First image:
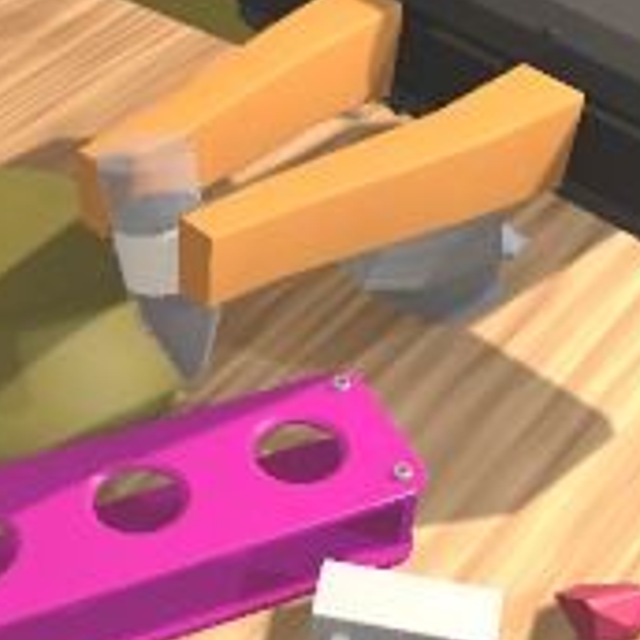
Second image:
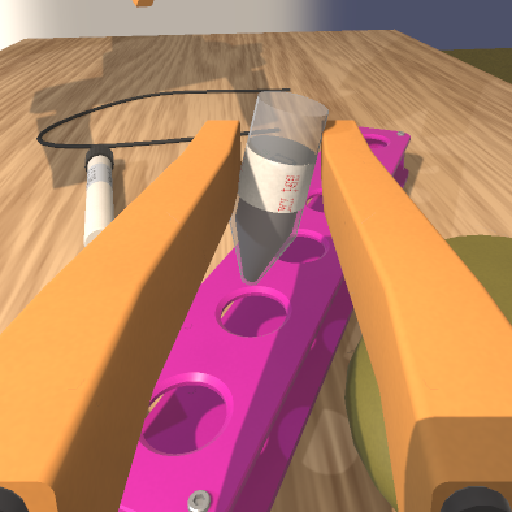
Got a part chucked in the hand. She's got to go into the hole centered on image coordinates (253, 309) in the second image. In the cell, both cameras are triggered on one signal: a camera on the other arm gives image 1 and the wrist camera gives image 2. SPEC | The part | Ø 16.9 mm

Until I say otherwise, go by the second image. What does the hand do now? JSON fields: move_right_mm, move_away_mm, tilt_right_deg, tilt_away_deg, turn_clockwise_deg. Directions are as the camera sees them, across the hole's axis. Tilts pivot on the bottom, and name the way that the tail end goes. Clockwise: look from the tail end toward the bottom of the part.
{"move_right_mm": 0.8, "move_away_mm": 16.6, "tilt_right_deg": -14, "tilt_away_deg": 0, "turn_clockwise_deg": 0}
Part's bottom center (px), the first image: [193, 377]
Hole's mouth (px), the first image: [137, 495]
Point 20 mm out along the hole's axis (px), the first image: [132, 424]
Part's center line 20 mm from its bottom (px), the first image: [173, 287]
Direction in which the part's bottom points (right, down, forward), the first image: [0.16, 0.73, 0.67]
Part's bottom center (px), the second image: [249, 280]
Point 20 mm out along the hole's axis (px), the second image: [252, 247]
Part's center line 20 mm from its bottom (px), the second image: [267, 207]
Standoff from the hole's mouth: 21 mm
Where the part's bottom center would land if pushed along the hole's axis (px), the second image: [251, 353]
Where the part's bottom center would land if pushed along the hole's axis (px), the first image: [194, 453]

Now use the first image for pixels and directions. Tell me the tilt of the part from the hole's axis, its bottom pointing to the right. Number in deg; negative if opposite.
10

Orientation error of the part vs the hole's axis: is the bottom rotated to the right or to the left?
Right
